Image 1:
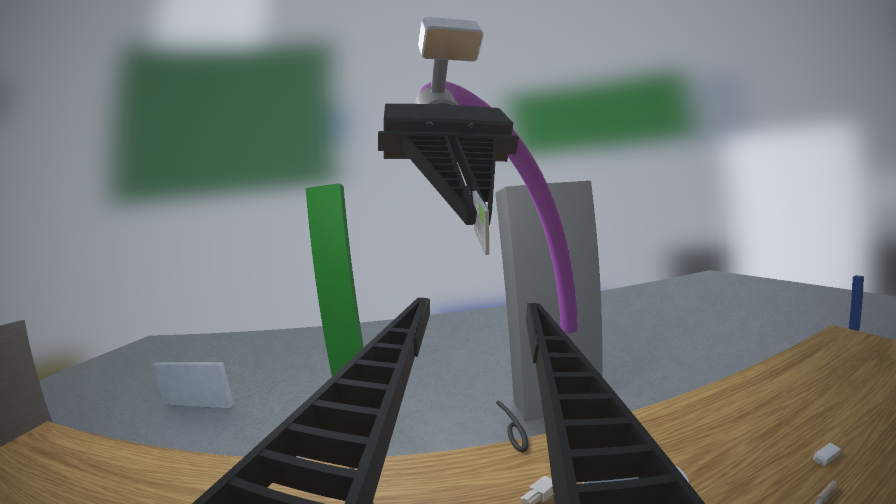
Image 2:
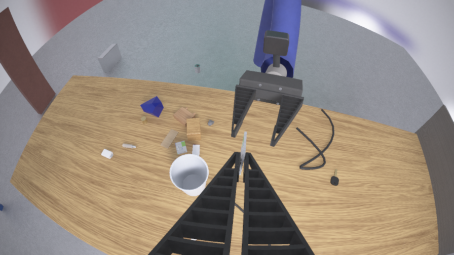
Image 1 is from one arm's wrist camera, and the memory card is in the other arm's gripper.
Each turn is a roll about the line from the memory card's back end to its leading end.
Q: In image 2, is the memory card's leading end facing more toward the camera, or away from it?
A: away
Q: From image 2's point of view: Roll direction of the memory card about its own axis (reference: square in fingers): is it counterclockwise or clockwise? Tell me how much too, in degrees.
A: clockwise, 7°
